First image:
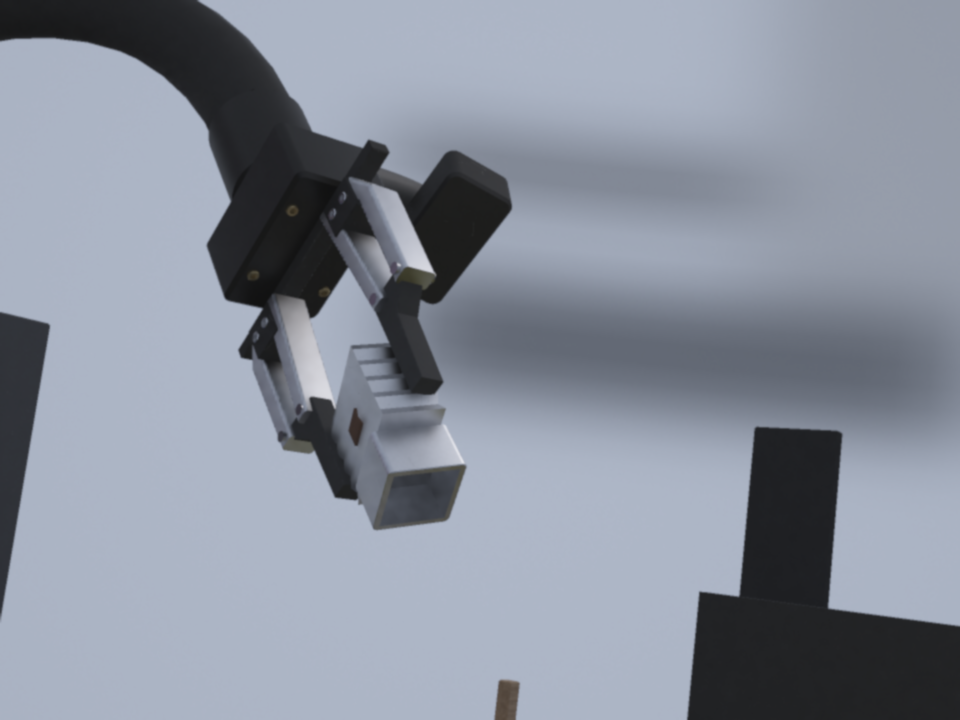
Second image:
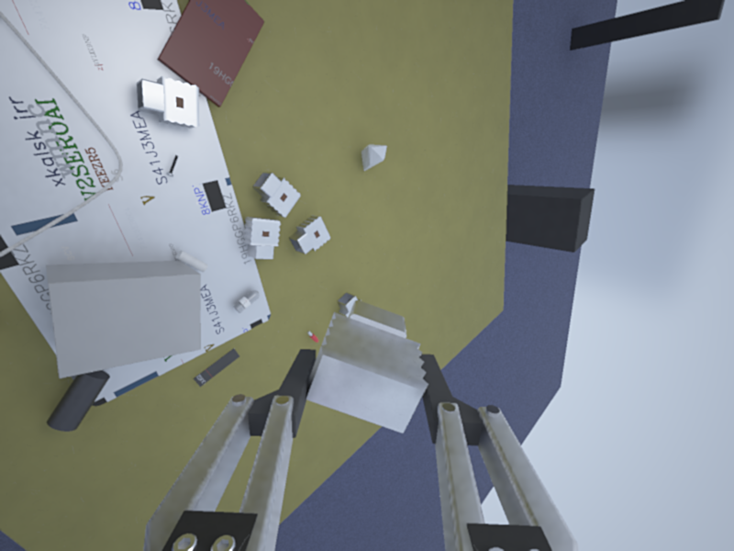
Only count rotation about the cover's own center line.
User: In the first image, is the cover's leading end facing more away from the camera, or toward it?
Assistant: toward
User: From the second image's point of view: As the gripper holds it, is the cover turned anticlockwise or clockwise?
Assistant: clockwise
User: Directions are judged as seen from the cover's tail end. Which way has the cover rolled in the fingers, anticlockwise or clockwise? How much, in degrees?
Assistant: clockwise, 18 degrees
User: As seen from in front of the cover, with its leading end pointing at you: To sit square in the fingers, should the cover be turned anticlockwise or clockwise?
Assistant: clockwise
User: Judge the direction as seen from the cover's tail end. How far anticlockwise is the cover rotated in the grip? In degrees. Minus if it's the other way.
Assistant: -18
